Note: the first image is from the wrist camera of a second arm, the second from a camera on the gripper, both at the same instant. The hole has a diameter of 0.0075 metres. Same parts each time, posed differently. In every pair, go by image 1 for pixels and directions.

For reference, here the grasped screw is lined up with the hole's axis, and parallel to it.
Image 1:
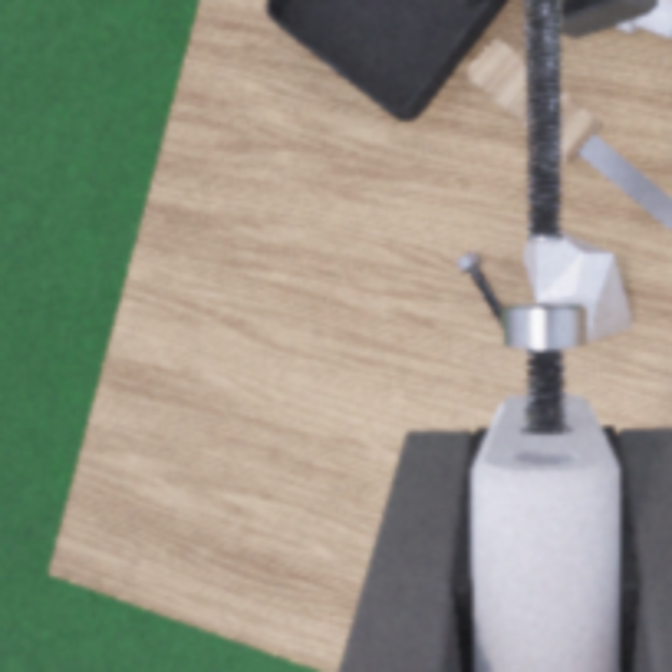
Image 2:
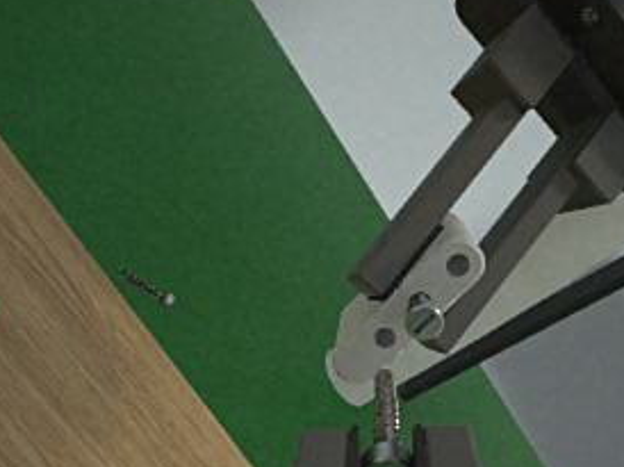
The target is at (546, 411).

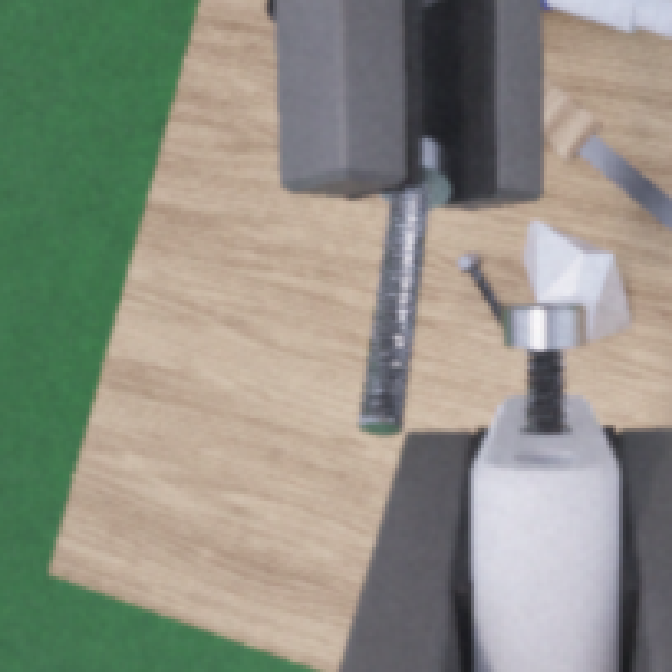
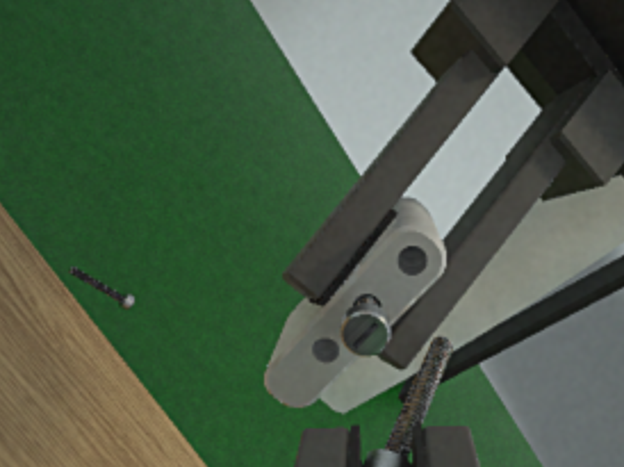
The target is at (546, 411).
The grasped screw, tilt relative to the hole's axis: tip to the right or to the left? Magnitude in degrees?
4.6° left
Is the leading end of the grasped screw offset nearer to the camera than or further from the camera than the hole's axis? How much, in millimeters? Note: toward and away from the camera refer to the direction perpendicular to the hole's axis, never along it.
20.8 mm nearer
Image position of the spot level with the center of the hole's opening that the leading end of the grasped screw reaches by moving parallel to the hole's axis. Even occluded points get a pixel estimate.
(380, 440)

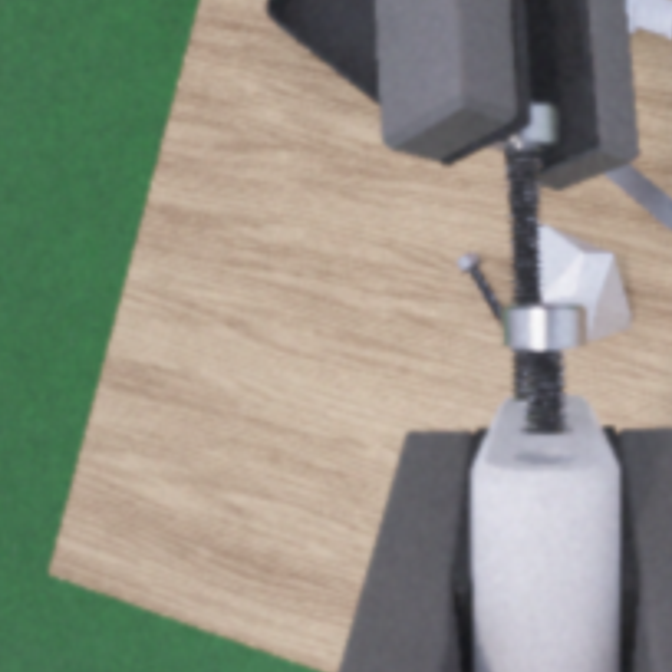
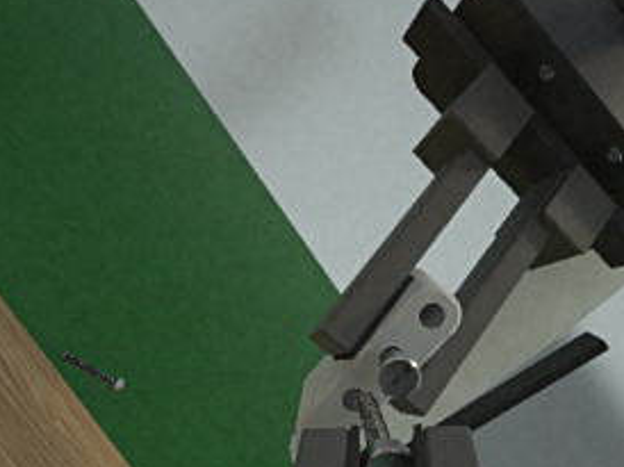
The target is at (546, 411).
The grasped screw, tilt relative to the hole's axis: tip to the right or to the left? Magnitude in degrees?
1.4° right
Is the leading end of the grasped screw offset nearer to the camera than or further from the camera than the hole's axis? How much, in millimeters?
2.7 mm nearer
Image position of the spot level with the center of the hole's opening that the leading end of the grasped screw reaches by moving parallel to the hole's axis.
(531, 413)
